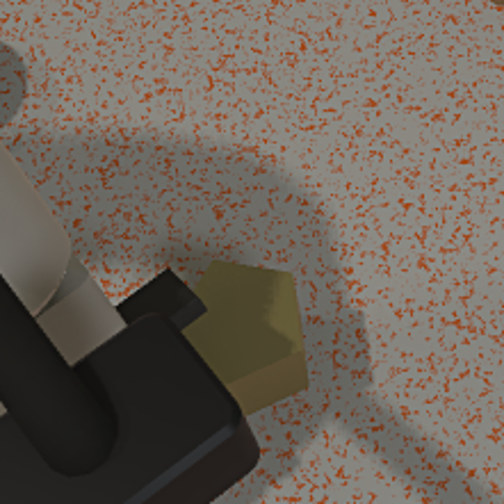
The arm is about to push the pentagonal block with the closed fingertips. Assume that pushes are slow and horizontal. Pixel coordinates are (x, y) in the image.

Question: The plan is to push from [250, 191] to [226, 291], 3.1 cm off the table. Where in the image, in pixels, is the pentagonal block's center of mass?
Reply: [247, 338]

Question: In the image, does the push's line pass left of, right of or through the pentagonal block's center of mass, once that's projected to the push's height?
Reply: Left of it

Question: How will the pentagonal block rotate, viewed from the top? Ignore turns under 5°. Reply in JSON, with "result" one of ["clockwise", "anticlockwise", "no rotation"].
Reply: {"result": "anticlockwise"}
